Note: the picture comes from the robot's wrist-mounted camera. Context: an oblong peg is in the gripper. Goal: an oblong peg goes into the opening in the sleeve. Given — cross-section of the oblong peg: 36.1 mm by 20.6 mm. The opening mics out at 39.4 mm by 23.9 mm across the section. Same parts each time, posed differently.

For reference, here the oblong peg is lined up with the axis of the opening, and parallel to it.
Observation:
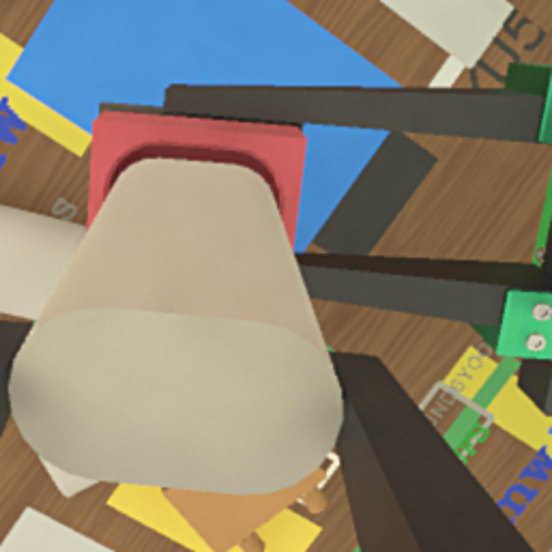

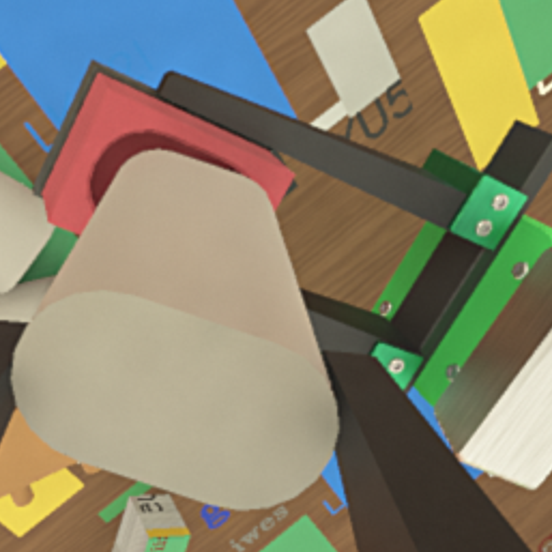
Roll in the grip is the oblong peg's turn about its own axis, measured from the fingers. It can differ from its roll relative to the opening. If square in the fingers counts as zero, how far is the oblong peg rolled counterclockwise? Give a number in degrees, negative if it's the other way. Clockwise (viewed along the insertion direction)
-14

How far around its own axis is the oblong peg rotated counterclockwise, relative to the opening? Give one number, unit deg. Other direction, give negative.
8

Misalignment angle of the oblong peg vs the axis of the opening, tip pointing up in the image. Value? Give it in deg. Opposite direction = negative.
-8

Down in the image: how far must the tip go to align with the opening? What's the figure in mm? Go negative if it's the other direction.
0

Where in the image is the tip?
(192, 207)

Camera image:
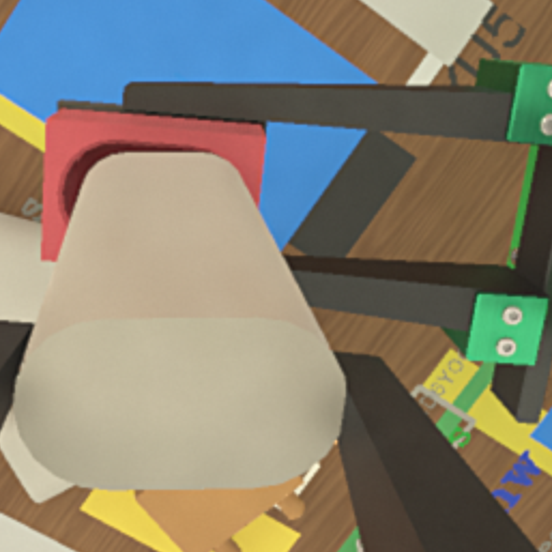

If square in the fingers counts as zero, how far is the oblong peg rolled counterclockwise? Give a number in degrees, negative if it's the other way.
4

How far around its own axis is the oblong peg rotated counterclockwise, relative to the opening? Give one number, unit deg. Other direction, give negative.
4

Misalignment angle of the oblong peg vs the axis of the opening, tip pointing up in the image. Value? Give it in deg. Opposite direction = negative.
1

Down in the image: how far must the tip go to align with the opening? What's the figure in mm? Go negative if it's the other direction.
1

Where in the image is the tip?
(163, 199)

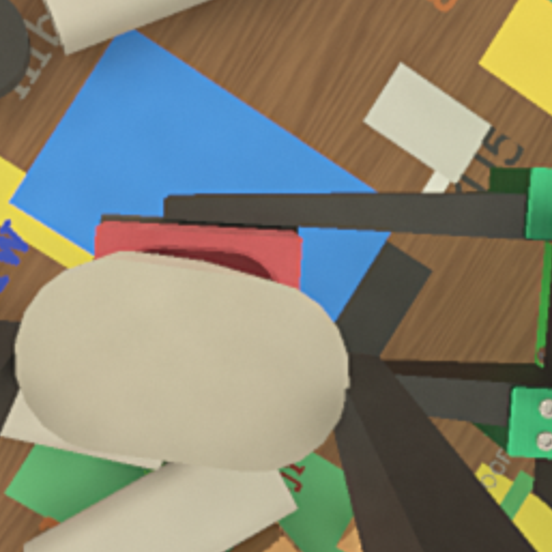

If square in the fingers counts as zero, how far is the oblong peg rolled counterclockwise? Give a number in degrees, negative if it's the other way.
-3

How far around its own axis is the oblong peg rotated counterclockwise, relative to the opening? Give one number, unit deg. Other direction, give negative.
-5

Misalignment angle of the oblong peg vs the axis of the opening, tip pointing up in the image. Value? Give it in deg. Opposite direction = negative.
-6

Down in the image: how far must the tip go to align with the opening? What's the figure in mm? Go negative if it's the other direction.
1

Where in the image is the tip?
(161, 302)

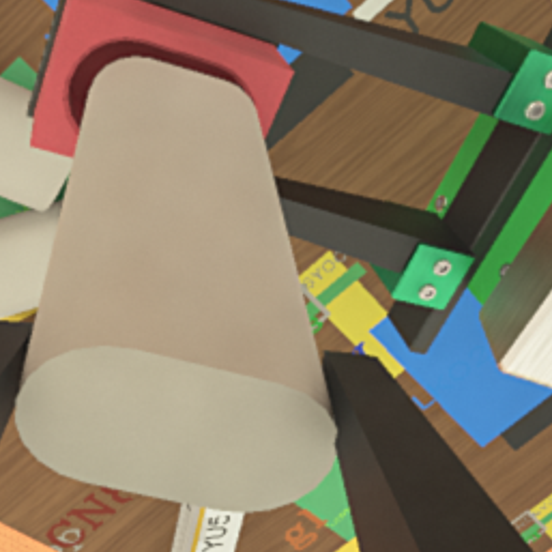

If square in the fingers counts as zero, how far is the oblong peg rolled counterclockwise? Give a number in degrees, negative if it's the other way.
-14

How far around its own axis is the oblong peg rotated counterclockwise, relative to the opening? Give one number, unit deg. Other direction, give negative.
2

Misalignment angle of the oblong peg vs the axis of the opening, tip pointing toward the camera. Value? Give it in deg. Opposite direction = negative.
0

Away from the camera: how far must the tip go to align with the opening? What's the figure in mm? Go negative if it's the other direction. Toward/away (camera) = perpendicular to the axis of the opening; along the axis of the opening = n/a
-1

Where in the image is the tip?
(173, 115)

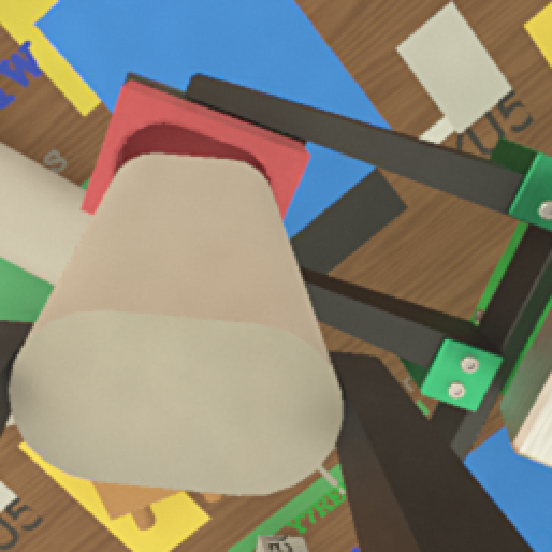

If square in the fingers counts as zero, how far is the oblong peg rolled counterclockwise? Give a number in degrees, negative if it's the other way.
0

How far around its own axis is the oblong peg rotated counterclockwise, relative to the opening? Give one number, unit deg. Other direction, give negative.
15

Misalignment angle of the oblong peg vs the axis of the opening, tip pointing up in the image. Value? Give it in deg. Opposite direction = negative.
1

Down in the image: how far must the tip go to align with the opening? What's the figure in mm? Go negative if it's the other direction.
0

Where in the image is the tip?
(191, 203)

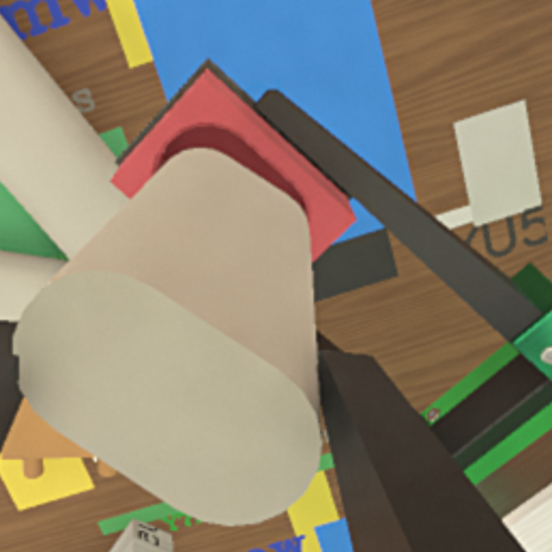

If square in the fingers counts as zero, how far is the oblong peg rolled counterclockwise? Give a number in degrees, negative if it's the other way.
-27

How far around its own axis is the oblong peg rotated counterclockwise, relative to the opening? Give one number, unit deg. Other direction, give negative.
10

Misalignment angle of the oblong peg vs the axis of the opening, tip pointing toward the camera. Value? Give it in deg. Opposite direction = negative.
-4

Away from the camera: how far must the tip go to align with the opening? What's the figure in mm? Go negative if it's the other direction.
0

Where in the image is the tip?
(231, 214)

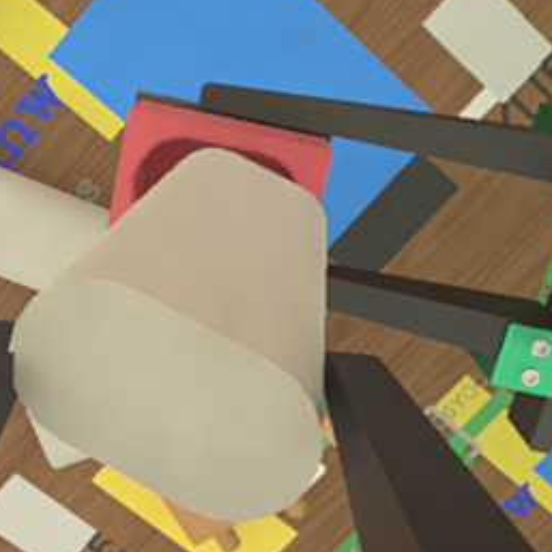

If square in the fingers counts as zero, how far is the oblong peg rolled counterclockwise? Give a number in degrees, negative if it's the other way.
-21

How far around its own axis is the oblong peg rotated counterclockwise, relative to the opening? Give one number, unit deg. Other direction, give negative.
-14

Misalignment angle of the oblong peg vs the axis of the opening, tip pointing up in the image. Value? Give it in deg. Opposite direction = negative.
0

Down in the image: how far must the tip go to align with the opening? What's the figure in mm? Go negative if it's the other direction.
0

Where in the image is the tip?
(246, 211)
